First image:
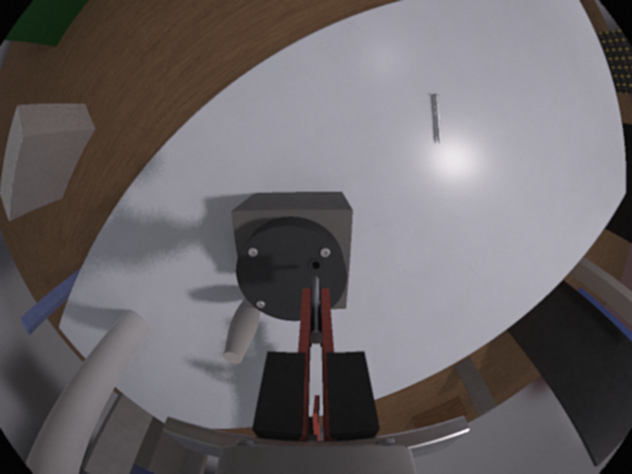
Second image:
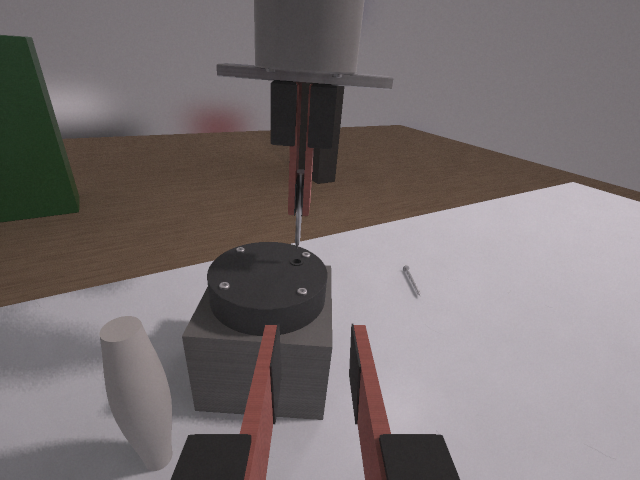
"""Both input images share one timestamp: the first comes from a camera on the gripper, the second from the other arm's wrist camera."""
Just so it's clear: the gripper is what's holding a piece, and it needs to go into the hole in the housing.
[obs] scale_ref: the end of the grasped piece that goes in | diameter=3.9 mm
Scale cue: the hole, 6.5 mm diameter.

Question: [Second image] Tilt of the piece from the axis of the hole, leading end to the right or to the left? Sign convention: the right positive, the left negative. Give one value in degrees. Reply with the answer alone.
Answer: -0.7

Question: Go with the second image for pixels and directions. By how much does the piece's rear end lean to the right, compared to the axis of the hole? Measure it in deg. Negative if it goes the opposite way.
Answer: 0.7

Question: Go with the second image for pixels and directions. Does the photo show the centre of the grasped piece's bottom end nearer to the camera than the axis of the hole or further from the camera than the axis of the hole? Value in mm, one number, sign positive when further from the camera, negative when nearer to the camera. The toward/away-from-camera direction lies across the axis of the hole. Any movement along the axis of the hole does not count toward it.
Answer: -0.7
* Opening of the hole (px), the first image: (315, 265)
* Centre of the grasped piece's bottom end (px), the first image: (315, 274)
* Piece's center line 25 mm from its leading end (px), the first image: (315, 297)
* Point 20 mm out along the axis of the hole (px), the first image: (315, 280)
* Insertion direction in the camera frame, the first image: [0.00, -0.37, 0.93]
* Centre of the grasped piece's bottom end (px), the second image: (296, 248)
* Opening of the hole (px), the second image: (296, 261)
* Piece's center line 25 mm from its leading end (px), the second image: (298, 217)
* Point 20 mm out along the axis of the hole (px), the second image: (297, 237)
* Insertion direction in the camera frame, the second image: [-0.07, 0.86, 0.50]
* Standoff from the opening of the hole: 11.6 mm
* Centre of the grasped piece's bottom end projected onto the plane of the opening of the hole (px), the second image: (296, 261)
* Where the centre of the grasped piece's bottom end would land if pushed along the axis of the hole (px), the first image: (315, 266)
